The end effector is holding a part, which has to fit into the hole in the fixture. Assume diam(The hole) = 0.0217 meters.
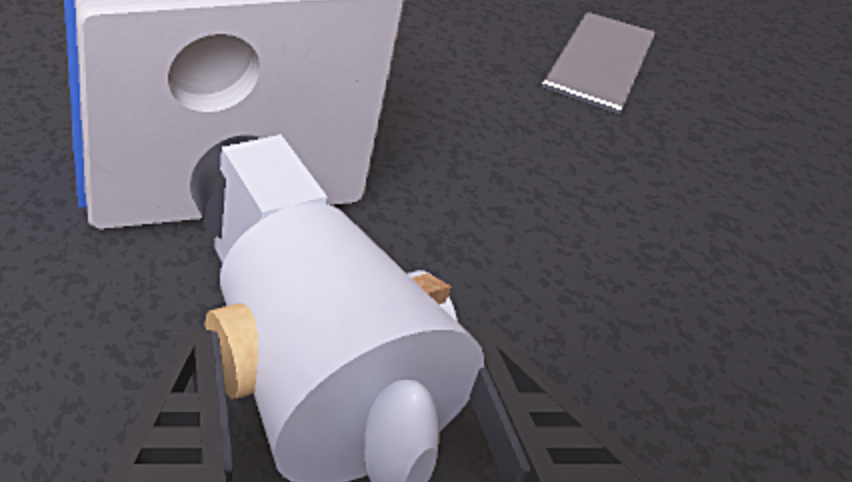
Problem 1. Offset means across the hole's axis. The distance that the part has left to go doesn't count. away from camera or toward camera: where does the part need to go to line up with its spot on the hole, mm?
toward camera, 12.3 mm
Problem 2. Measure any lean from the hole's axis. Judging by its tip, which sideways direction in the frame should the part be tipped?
Right
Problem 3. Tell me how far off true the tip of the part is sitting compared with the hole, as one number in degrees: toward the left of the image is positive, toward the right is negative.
9°
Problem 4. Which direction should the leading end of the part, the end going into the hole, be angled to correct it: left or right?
right
